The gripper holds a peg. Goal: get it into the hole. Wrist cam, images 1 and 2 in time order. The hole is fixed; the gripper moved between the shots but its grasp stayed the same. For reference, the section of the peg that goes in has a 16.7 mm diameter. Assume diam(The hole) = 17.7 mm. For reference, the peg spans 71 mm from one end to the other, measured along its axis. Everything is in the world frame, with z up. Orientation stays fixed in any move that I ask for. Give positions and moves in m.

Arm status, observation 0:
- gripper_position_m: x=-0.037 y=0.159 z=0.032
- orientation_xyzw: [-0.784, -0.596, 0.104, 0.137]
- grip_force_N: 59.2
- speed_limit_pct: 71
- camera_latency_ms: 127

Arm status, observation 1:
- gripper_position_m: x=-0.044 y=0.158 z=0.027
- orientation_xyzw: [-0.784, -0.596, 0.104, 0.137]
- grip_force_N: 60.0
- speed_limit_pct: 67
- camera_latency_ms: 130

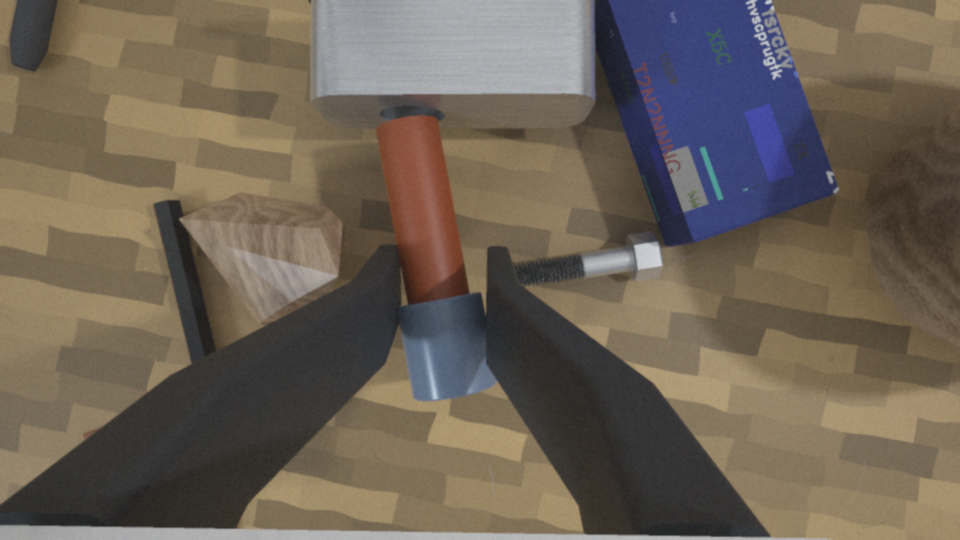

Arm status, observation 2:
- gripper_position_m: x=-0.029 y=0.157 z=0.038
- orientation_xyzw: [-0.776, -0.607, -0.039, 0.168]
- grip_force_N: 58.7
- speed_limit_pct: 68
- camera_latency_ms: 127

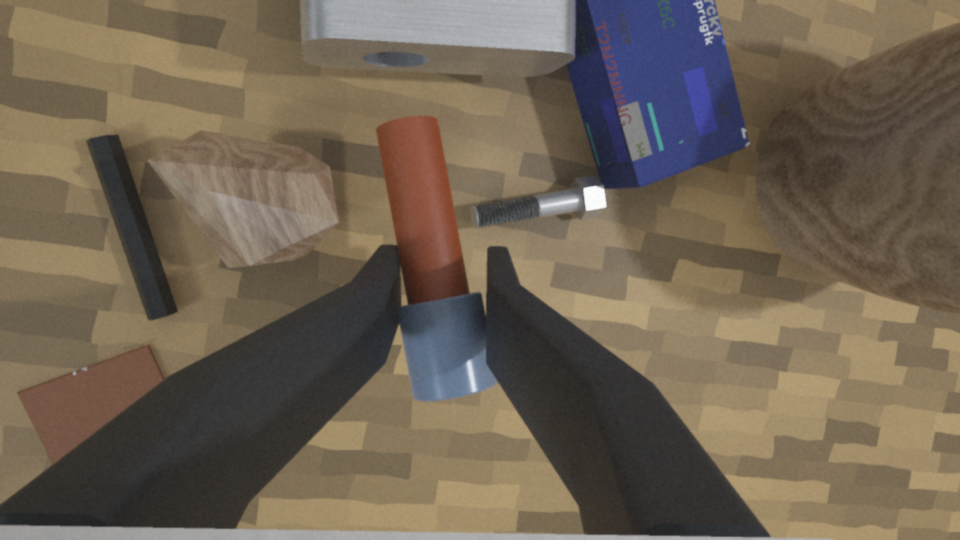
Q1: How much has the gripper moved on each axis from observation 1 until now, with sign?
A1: x=0.015 y=-0.001 z=0.011
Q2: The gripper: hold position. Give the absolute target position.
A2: x=-0.029 y=0.157 z=0.038
